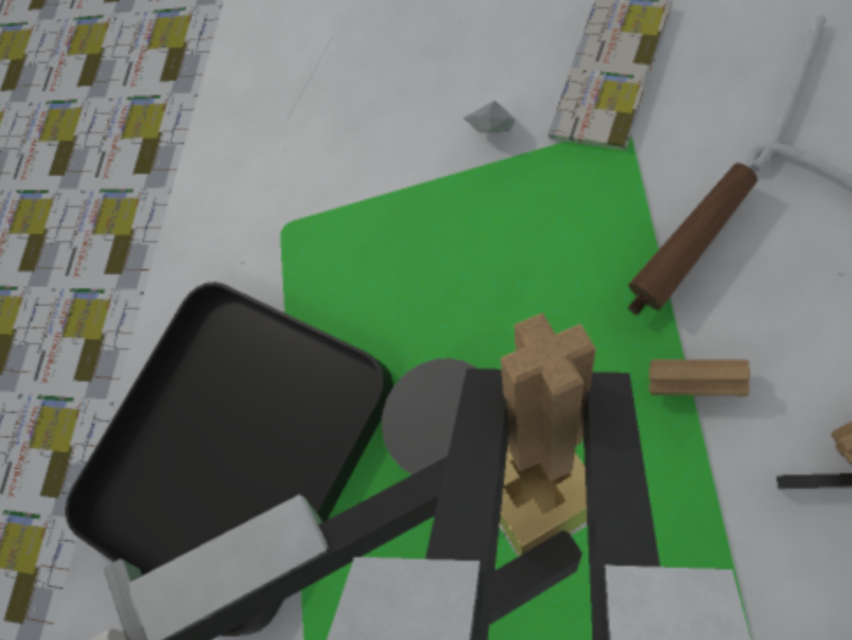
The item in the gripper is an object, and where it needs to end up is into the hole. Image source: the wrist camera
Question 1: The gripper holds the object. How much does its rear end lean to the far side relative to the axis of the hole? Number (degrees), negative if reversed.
0
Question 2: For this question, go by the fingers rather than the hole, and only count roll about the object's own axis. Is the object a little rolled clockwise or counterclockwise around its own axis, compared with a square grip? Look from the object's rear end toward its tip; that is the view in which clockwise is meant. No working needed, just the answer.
Counterclockwise
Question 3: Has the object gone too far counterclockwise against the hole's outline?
No
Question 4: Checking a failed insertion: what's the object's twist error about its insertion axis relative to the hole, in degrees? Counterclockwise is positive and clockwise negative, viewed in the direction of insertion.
-5°
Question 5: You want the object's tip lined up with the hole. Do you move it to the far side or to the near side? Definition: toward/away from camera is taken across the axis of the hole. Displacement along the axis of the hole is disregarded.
Far side
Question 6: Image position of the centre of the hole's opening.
(537, 480)
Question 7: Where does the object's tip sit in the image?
(545, 448)
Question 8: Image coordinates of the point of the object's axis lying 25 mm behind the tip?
(546, 408)
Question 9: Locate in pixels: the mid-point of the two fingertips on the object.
(547, 395)
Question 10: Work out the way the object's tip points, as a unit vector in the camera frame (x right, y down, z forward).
[0.00, 0.45, 0.89]
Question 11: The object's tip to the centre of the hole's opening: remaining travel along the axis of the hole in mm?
29 mm
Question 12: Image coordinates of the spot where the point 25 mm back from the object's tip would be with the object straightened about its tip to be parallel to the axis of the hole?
(546, 408)
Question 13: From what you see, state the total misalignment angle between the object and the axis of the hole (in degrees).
0°
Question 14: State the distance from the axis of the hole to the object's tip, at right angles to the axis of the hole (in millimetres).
2 mm
